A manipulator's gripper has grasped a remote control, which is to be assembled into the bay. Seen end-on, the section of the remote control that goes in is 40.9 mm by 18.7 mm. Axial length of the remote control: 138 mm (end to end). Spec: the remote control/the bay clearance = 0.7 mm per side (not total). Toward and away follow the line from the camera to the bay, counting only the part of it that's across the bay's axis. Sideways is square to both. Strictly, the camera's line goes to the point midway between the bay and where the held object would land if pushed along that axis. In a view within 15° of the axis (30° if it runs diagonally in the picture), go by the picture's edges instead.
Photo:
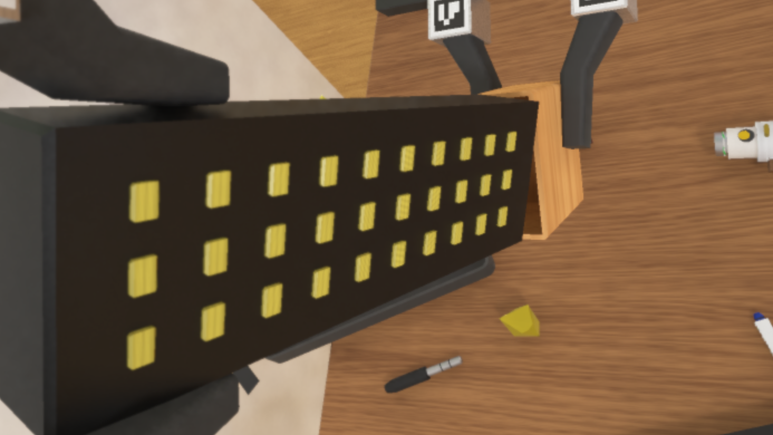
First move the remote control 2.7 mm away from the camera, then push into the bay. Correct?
Not yet. Swing the remote control's tail end 8 degrees down in the image and 4 degrees towards the camera, pivoting on its tip. Twist it 11 degrees counterclockwise, as seen from its tail end. Then make that move, and push it straight in.
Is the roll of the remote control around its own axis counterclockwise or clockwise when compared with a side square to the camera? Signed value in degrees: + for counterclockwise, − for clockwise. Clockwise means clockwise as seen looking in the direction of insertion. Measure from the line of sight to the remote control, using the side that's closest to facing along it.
-22
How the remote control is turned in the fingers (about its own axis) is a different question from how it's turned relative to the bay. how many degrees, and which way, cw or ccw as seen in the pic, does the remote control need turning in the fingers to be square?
10° ccw
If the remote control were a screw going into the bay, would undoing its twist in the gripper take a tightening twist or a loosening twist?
It would take a loosening twist of 10 degrees.
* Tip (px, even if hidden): (502, 166)
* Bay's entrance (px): (502, 167)
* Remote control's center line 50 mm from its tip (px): (406, 187)
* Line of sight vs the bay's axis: 22 degrees
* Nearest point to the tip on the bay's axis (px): (495, 171)
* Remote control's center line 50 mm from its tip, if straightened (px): (431, 206)
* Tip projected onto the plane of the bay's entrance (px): (509, 162)
